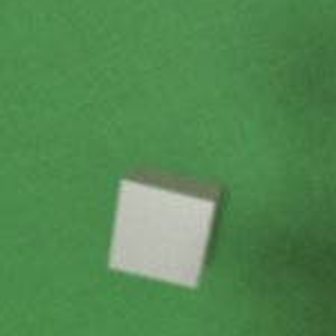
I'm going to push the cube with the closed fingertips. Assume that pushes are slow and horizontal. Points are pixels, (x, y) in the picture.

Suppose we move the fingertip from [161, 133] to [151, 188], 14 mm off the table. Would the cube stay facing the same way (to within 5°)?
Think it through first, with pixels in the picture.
In the picture, it goes mostly down.
The center of mass is at [167, 224].
The push's line passes left of the center of mass.
Pushing down, left of the center of mass, turns it counterclockwise.
Answer: No
